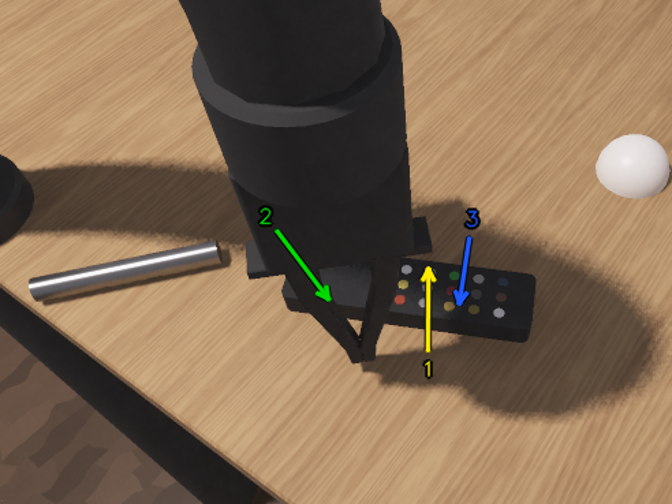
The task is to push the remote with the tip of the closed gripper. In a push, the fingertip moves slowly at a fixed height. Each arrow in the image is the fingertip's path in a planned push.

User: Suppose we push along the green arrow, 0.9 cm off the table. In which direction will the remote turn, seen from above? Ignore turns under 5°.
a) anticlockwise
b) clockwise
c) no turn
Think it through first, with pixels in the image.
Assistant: The push goes from (277, 231) to (328, 298).
In the image, it goes mostly down.
The center of mass is at (409, 292).
The push's line passes left of the center of mass.
Pushing down, left of the center of mass, turns it counterclockwise.
Answer: a
